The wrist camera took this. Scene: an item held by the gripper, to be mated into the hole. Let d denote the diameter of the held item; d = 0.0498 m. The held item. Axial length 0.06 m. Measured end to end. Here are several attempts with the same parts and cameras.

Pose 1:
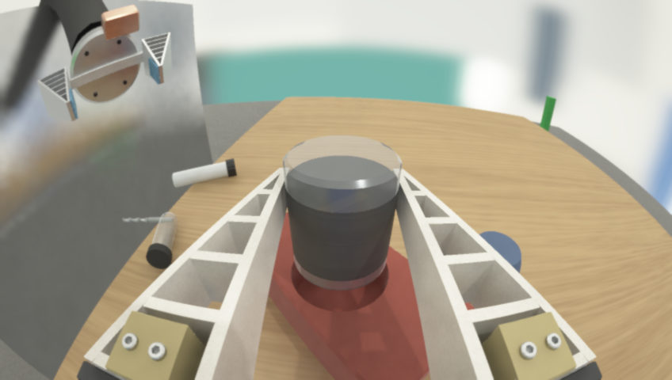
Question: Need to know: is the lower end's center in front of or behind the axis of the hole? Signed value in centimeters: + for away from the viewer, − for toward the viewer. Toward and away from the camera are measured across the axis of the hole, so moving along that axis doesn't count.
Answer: 0.00
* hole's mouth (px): (340, 270)
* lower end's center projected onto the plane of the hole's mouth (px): (340, 270)

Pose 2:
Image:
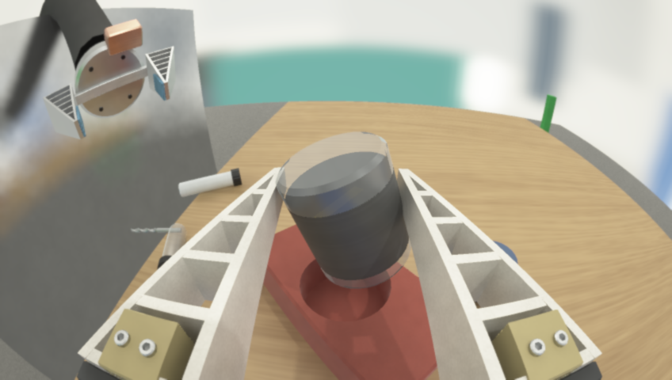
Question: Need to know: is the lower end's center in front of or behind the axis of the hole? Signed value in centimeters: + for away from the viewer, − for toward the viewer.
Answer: -0.05
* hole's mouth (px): (345, 282)
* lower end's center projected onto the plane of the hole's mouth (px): (362, 284)

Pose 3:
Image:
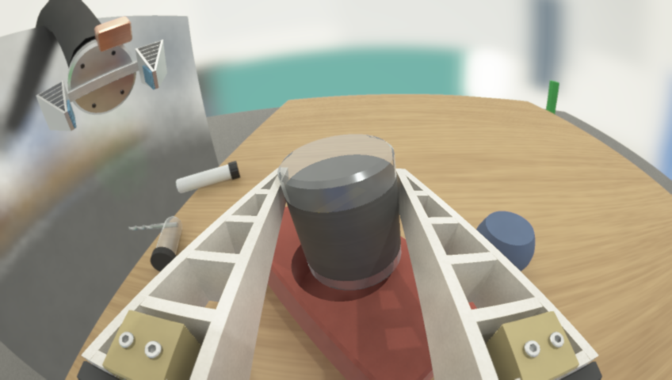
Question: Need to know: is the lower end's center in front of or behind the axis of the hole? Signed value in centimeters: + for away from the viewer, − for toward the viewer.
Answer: -0.04
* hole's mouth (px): (342, 259)
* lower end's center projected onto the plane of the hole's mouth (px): (355, 259)
